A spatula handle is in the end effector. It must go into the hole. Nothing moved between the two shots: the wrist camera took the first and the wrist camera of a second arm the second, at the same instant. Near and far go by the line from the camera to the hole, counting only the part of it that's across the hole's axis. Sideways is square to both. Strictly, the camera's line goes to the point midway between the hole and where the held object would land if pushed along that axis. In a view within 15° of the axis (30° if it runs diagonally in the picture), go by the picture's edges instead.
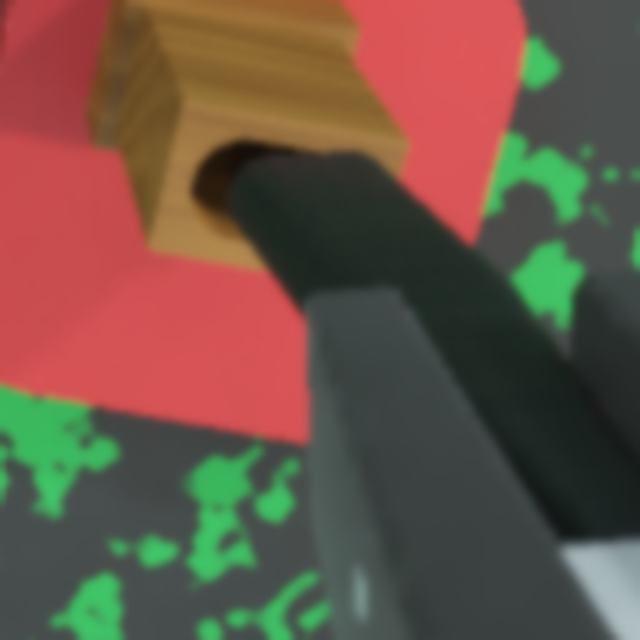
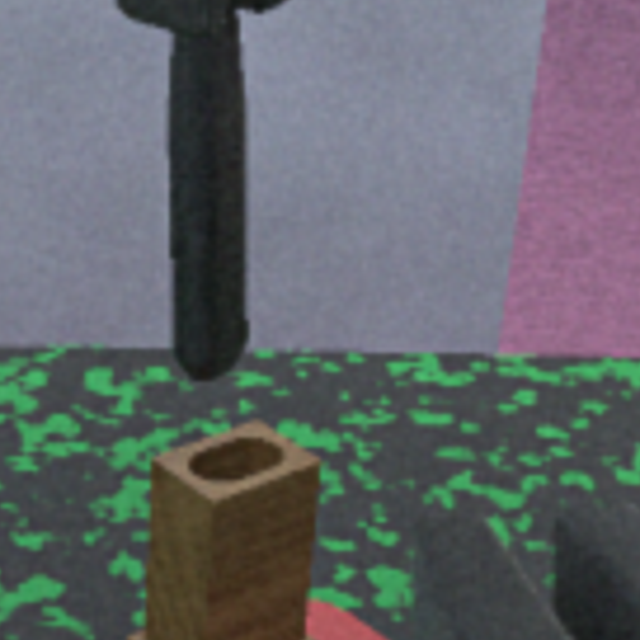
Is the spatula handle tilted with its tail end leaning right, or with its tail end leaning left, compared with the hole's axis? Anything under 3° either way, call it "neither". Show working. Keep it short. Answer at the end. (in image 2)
Leading end at [211, 371]
50 mm back along its center line: [206, 65]
If it were straight, that would be at [229, 74]
The difference has a component of 24.0 px left
At about 6.7 px/mm, that's 24.0 / 6.7 = 3.6 mm
Its tail end leans asin(3.6 / 50) = 4° that way, so its leading end points right
Final answer: left
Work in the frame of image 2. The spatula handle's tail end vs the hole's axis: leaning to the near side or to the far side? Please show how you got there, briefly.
If it were straight, the spatula handle would be seen about 62° from end-on
It's seen about 67° from end-on
Its tail end leans 67 - 62 = 5° to the far side, so its leading end points to the near side
Final answer: far side
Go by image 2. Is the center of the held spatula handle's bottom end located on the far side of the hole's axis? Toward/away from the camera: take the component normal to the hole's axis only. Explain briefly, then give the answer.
Image 2: leading end at [211, 371], hole at [236, 459]
Image 1: leading end at [301, 186], hole at [278, 196]
Let g be the gap along the axis, d the offset away from image 2's camera, and s the offset to the right in image 2
s ≈ -5.0 mm
In image 2 it looks 13.7 mm out along the axis: 0.86 g + 0.51 d + 0.01 s = 13.7
In image 1 it looks 2.2 mm across the axis (right is positive): 0.98 d + 0.2 s = 2.2
Solving: g = 14.1 mm, d = 3.3 mm
Final answer: yes
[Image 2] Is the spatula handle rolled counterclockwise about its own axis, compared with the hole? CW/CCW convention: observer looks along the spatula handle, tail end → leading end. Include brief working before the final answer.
Across its leading end, its midline runs from [199, 368] to [223, 374]
Matched to the hole, that would run from [201, 367] to [220, 376]
So it's rolled about 16° counterclockwise
Final answer: yes
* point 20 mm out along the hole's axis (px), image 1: [314, 272]
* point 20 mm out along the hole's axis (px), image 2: [244, 349]
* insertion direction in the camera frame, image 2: [-0.02, 0.90, 0.44]
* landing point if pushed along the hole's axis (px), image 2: [206, 446]
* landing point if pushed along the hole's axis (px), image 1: [276, 138]
